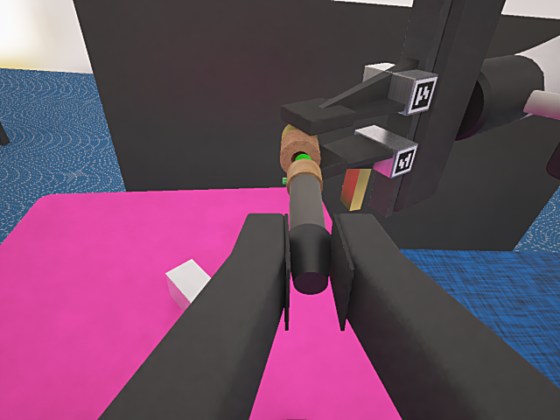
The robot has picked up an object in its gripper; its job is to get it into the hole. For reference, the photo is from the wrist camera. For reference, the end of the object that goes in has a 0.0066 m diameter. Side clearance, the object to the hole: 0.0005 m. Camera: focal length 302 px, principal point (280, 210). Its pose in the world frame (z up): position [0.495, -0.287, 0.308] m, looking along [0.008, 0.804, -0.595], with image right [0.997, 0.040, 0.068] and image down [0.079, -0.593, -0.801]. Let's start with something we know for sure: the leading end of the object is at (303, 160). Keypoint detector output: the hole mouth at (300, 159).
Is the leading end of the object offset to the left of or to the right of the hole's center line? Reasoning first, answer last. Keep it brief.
Leading end at (303, 160), hole at (300, 159)
Gap along the axis ≈ 1.7 mm
Pushed straight in, it lands at (303, 158)
Its miss has a component of 2.9 px to the right
Scale that way ≈ 2.37 px/mm
Offset = 2.9 / 2.37 = 1.2 mm
So: right
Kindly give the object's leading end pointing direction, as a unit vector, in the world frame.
[-0.01, 1.00, 0.00]
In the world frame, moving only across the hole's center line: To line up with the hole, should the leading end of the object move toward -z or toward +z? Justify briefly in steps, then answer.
Move to the right ≈ -1.2 mm, along [0.99, 0.00, 0.15]
Move further from the camera ≈ 0.7 mm, along [0.15, 0.00, -0.99]
z: -1.2 × 0.15 + 0.7 × -0.99 = -0.9 mm
So: -z
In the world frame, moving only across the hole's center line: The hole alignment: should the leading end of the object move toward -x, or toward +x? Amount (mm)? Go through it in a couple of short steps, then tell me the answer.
Move to the right ≈ -1.2 mm, along [0.99, 0.00, 0.15]
Move further from the camera ≈ 0.7 mm, along [0.15, 0.00, -0.99]
x: -1.2 × 0.99 + 0.7 × 0.15 = -1.1 mm
So: -x, 1.1 mm
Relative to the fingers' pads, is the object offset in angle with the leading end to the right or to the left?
right
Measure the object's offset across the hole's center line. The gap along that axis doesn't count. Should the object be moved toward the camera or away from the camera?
away from the camera
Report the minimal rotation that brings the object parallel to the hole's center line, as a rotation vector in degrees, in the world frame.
[0, 0, 0]
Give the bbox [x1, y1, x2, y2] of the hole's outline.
[291, 151, 309, 167]
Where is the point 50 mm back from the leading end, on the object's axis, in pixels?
(308, 240)
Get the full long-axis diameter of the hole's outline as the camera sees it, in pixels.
18 px
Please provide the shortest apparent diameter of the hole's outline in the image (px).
16 px
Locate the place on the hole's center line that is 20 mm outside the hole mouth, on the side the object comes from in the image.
(300, 184)
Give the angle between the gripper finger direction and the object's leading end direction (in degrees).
8 degrees
